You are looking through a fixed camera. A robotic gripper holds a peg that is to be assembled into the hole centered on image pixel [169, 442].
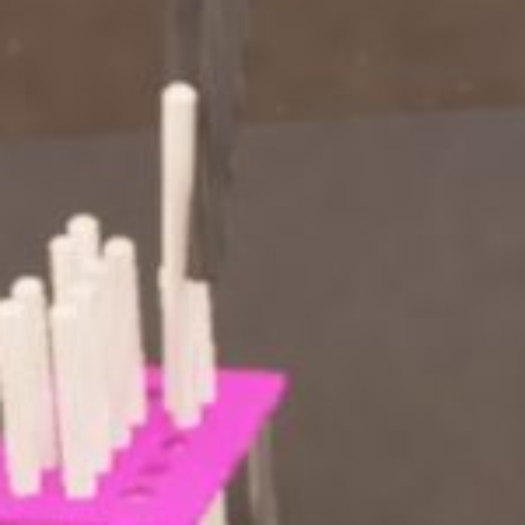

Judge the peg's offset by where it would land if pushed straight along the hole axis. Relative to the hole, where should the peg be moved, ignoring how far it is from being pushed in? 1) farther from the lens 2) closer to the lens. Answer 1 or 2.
1
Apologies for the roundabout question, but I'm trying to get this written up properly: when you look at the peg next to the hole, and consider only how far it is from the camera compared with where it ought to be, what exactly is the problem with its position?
It's too close to the camera
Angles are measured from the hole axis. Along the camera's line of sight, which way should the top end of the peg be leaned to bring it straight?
Away from the camera
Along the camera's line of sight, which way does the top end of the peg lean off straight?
Toward the camera
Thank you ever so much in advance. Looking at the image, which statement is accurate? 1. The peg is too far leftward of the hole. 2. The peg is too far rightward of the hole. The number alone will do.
2
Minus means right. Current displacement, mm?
-2.1 mm
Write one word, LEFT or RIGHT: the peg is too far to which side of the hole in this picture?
RIGHT
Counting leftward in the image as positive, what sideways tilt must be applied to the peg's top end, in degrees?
4.0°
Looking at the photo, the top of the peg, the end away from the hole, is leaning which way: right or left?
right
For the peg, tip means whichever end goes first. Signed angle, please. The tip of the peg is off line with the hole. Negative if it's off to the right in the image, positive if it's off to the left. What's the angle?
4.0°
